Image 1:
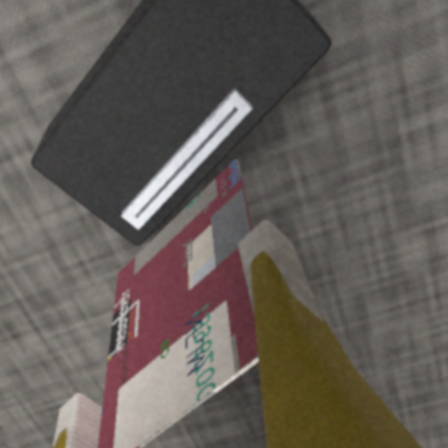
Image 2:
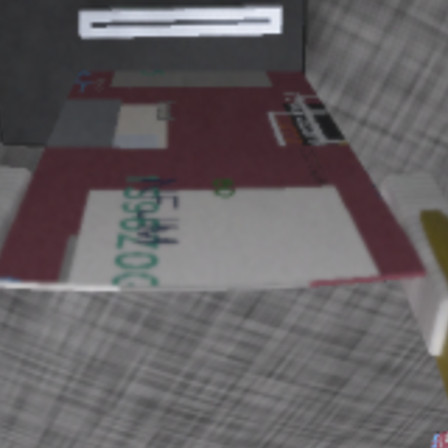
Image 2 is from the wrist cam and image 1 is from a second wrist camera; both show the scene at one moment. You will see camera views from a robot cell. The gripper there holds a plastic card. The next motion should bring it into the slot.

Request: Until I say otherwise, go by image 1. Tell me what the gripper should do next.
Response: Move the plastic card 3 mm to the right and 1 mm toward the viewer. Then slide it straight in.
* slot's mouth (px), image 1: (183, 166)
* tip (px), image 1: (174, 220)
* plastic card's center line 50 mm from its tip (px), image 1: (175, 316)
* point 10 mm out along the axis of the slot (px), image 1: (183, 177)
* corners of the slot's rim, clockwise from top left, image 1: (233, 107), (237, 111), (138, 217), (134, 215)
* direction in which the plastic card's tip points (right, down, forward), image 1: [0.01, -0.64, 0.76]
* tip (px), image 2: (191, 73)
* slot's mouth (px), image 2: (180, 22)
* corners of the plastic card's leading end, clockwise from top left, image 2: (85, 71), (296, 70), (296, 74), (85, 74)
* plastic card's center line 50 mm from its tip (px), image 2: (199, 161)
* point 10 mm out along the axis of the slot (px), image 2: (180, 31)
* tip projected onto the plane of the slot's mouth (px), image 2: (189, 27)
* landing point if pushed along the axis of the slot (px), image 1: (175, 168)
